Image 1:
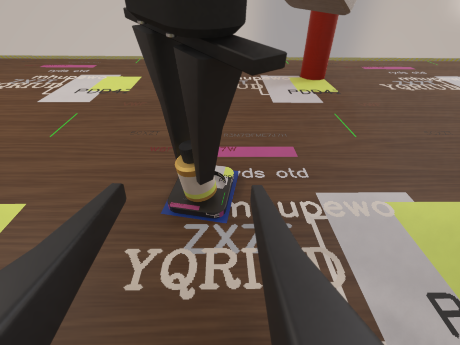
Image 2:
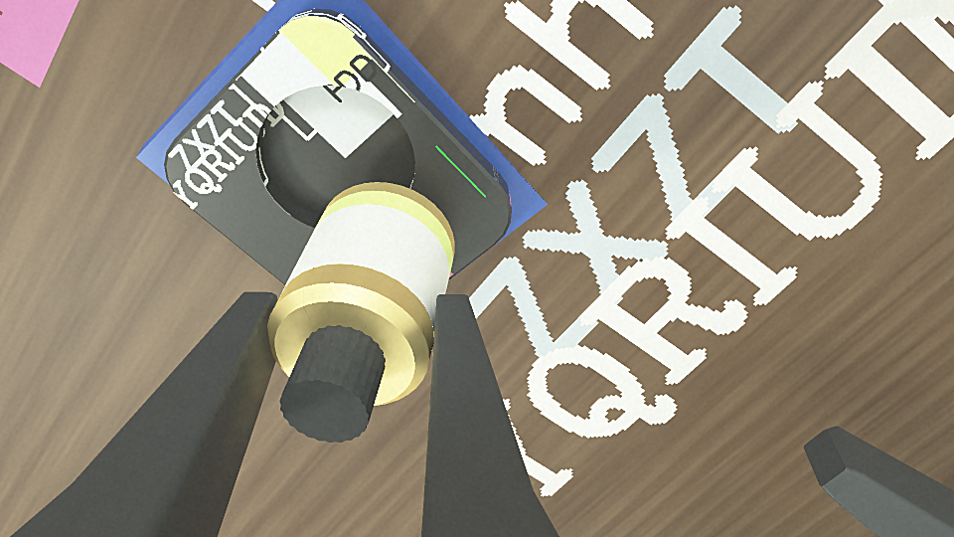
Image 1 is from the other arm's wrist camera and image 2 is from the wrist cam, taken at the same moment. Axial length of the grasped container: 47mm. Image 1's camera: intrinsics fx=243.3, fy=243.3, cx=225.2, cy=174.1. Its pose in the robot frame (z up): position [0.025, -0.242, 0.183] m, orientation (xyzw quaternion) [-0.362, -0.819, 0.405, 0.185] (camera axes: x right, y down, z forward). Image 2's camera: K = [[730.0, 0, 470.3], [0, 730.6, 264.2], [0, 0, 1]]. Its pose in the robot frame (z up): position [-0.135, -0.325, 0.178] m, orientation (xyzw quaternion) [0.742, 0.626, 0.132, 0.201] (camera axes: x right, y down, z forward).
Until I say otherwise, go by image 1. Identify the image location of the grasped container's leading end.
[201, 191]
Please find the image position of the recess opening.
[208, 181]
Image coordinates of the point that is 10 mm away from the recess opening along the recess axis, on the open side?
[208, 173]
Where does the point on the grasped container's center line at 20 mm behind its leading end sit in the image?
[196, 173]
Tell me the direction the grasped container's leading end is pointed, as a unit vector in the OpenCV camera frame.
[0.15, 0.76, 0.63]
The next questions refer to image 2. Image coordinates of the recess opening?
[336, 163]
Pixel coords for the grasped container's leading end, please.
[389, 236]
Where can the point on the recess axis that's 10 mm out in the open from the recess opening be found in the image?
[327, 185]
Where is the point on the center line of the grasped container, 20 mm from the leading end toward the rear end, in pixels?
[366, 298]
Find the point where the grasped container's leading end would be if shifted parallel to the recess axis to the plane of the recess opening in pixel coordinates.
[390, 227]
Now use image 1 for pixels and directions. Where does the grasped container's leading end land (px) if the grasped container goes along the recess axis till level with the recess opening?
[201, 194]
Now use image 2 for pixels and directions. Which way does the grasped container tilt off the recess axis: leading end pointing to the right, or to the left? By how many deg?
right, 5°
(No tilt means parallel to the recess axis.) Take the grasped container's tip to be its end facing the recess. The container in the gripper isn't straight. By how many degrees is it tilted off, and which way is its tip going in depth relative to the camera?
7°, tip toward the camera
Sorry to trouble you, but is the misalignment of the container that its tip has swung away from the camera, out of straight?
No
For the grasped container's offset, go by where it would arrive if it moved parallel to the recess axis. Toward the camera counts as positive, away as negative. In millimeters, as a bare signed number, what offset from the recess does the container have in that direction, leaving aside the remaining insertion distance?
-10.4
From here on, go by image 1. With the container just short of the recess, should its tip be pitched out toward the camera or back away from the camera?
Back away from the camera
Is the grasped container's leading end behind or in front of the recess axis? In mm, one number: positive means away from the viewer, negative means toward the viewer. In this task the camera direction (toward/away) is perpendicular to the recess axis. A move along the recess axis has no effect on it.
-15.8
